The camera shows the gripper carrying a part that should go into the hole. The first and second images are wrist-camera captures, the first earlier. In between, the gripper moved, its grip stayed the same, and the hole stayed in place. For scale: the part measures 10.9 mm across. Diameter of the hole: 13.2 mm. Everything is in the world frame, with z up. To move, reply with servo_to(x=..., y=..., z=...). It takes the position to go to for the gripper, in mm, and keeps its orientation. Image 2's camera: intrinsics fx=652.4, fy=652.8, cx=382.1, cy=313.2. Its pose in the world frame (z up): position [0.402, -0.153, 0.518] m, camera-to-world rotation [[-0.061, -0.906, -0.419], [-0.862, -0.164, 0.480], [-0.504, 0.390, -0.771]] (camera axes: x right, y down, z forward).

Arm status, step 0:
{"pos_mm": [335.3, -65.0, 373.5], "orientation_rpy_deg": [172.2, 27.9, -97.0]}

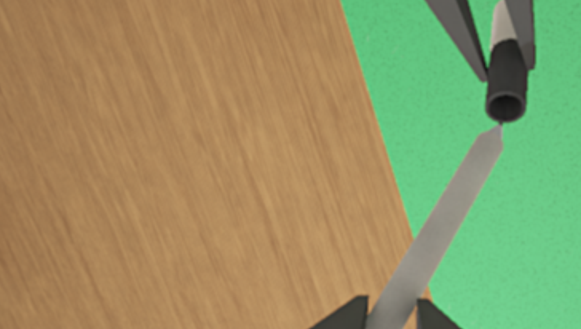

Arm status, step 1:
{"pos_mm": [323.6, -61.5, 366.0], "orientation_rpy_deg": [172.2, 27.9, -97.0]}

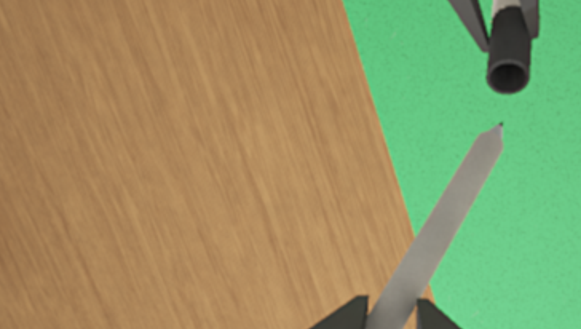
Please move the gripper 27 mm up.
servo_to(x=323.6, y=-61.5, z=393.0)
